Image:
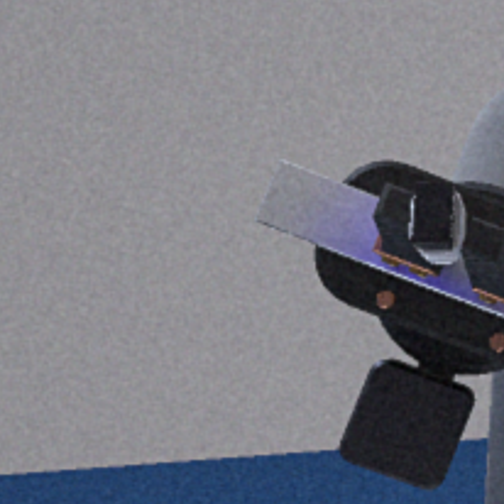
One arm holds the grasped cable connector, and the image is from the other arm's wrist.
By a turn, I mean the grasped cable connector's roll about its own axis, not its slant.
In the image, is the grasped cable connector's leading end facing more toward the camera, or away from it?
Toward
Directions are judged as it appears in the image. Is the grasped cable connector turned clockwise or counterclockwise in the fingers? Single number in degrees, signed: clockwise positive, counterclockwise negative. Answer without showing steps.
-18.0
